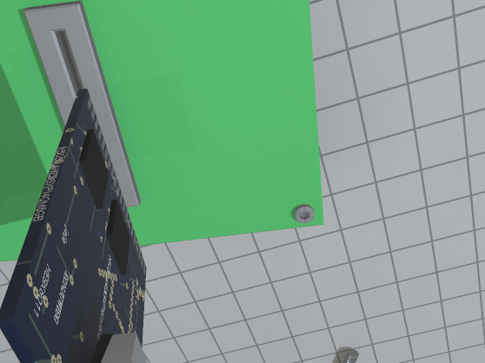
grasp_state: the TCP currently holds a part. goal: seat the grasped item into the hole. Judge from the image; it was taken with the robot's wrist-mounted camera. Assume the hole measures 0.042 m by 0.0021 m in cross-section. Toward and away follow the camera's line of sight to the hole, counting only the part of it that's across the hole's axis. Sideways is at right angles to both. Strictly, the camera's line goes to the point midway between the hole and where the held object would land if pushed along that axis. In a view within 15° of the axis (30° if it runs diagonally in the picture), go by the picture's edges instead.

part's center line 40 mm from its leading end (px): (95, 327)
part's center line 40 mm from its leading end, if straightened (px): (65, 328)
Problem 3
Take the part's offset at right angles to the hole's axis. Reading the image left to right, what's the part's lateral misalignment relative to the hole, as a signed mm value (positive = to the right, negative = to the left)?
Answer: +11.4 mm
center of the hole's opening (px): (87, 119)
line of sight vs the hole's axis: 27 degrees
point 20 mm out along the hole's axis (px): (66, 156)
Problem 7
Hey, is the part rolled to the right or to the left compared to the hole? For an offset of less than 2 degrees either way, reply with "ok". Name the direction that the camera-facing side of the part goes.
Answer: ok
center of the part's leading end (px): (116, 188)
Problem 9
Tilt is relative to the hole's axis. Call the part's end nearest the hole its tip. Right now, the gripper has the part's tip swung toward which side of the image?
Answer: Left
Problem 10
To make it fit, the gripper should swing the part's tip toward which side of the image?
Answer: Right
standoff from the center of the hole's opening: 32.7 mm
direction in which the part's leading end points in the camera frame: [-0.14, -0.59, 0.79]
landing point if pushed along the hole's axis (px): (140, 121)
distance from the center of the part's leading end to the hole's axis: 12.9 mm
